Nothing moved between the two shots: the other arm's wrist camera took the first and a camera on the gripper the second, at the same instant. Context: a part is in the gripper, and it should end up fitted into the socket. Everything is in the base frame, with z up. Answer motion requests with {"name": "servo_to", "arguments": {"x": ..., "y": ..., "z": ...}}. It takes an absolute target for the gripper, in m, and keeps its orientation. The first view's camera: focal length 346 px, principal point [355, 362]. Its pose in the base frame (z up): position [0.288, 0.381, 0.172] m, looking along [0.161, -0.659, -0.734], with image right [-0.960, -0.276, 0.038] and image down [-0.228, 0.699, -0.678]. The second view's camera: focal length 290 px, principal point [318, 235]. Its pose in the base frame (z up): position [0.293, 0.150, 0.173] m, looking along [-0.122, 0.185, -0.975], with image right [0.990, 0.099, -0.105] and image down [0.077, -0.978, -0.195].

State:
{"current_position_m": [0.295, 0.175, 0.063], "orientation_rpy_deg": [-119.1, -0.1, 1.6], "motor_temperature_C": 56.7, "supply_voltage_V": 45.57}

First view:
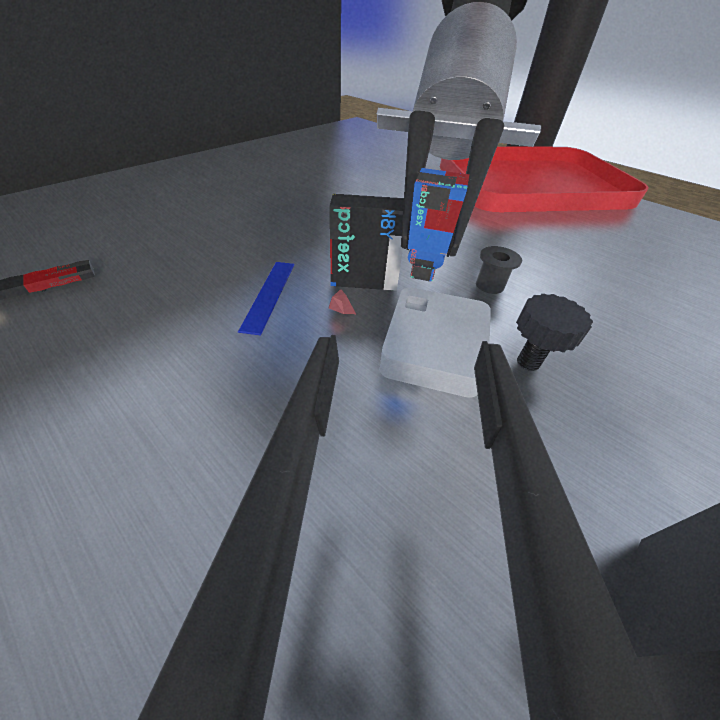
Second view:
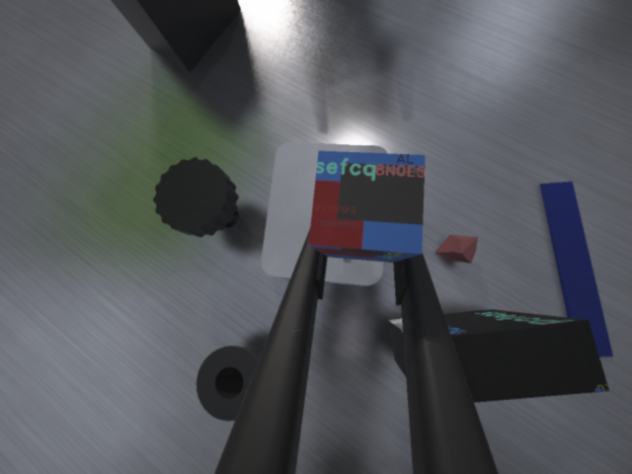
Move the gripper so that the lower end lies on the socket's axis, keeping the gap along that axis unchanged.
{"name": "servo_to", "arguments": {"x": 0.295, "y": 0.175, "z": 0.063}}
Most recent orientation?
[-119.1, -0.1, 1.6]
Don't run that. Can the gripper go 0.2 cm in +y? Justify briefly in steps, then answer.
Now at [0.295, 0.175, 0.063]
Move by [0.000, 0.002, 0.000]
x: 0.295 + 0.000 = 0.295
y: 0.175 + 0.002 = 0.177
z: 0.063 + 0.000 = 0.063
Answer: {"name": "servo_to", "arguments": {"x": 0.295, "y": 0.177, "z": 0.063}}
